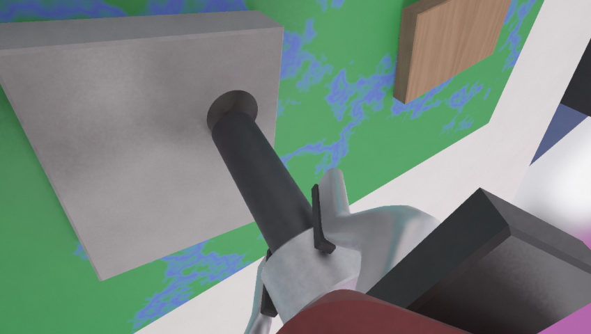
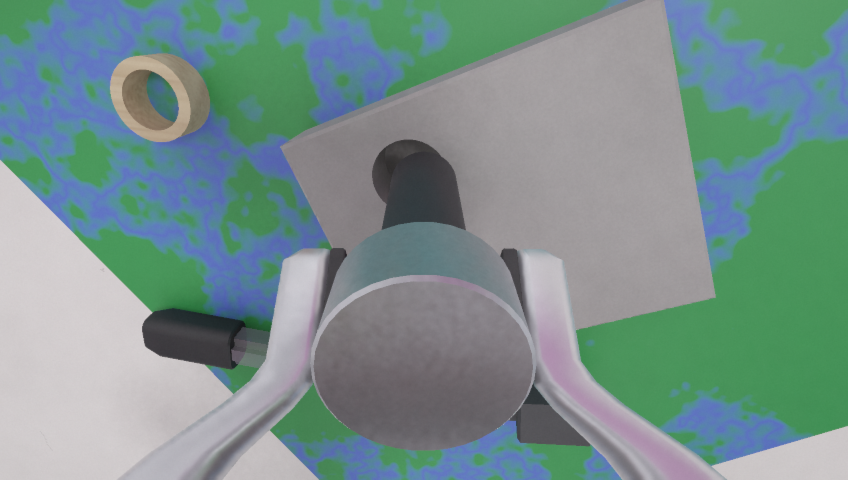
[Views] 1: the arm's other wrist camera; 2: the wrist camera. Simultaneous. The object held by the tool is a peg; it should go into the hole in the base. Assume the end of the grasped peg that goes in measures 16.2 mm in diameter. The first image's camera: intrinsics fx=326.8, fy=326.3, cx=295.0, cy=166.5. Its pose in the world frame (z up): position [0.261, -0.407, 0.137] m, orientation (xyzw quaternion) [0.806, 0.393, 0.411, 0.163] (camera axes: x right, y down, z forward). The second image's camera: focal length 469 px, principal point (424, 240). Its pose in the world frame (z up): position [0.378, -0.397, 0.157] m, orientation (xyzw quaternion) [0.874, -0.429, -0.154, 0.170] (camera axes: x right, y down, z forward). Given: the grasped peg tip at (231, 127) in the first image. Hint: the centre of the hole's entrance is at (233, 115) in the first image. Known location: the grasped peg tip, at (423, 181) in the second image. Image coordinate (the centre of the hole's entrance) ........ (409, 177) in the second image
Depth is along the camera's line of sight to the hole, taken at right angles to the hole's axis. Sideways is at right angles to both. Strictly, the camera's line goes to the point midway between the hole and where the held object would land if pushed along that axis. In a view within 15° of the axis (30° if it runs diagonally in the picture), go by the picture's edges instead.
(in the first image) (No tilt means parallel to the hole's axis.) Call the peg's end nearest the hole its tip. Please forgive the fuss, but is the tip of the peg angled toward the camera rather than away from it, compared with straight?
Yes
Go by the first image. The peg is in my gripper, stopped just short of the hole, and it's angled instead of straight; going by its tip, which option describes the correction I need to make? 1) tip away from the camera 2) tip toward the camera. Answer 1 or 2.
1
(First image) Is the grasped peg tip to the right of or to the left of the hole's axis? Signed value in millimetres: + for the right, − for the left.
-3.1
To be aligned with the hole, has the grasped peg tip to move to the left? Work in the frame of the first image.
No
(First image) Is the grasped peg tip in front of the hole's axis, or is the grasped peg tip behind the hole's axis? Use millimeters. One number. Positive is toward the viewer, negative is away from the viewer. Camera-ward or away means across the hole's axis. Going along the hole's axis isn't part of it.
-2.2
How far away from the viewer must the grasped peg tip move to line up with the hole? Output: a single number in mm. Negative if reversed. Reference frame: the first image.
-2.2
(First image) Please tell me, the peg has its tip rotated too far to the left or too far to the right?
Too far to the right.
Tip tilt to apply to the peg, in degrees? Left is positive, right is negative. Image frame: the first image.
+6°
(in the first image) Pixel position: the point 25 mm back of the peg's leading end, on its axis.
(260, 175)
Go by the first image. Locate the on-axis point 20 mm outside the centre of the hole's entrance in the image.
(259, 145)
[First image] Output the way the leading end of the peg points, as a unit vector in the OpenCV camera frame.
[-0.47, -0.68, 0.56]
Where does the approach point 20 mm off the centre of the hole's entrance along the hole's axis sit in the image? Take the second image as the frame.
(396, 206)
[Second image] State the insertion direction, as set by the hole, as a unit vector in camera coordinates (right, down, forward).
[0.12, -0.43, 0.89]
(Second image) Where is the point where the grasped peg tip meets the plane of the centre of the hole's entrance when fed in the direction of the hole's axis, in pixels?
(424, 178)
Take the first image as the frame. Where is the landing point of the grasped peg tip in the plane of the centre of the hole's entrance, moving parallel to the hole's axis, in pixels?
(229, 124)
